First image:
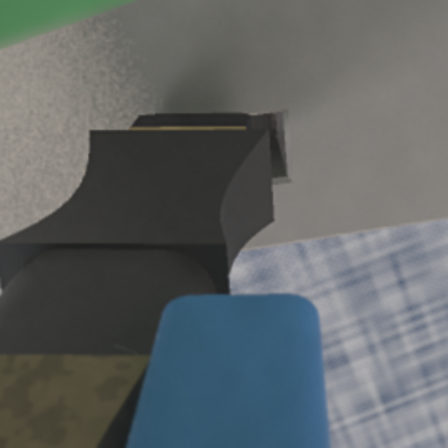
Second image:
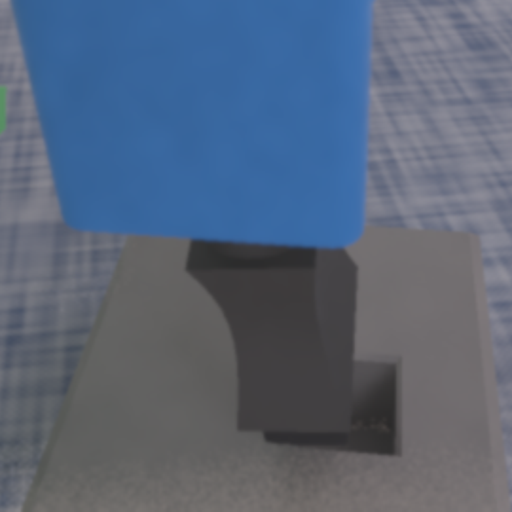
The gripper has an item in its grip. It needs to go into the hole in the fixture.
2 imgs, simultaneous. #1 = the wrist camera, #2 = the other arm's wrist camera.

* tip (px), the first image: (203,137)
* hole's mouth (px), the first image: (229,154)
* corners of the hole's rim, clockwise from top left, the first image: (167,128), (283,113), (288,178), (176,195)
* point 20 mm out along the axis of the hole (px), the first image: (248,262)
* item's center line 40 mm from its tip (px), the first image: (78,371)
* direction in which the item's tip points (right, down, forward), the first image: [0.05, -0.30, 0.95]
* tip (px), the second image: (315,403)
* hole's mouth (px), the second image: (352,399)
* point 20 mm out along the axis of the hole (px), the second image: (356,233)
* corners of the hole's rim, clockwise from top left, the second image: (313,352), (396,359), (395,451), (303,443)
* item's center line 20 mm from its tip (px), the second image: (283,272)
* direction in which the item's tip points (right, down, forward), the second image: [0.19, 0.78, 0.59]
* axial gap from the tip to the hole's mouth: 1.6 mm
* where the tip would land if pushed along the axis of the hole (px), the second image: (314,416)
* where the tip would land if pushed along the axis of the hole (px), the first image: (202,130)

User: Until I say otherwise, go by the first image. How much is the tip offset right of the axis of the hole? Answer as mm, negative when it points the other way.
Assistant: -2.6

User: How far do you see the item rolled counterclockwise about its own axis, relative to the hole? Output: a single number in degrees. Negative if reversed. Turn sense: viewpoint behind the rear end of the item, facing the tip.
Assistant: -1

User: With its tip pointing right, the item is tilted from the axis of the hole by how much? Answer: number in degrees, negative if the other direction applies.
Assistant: 15

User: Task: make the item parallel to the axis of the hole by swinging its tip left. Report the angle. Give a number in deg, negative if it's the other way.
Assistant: 15

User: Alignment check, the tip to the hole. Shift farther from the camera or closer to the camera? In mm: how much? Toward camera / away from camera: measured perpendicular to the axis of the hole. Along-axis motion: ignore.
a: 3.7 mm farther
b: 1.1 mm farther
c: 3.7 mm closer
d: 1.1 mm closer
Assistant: a

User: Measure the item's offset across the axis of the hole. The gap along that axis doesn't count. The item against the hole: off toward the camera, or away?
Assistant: toward the camera

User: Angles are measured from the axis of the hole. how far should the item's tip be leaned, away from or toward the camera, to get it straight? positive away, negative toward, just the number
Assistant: -8°

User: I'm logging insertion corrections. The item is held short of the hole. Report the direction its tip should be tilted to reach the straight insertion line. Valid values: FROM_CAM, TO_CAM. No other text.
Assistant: TO_CAM

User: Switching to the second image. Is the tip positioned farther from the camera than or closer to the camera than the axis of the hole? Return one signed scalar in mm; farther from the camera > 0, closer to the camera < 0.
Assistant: -2.6
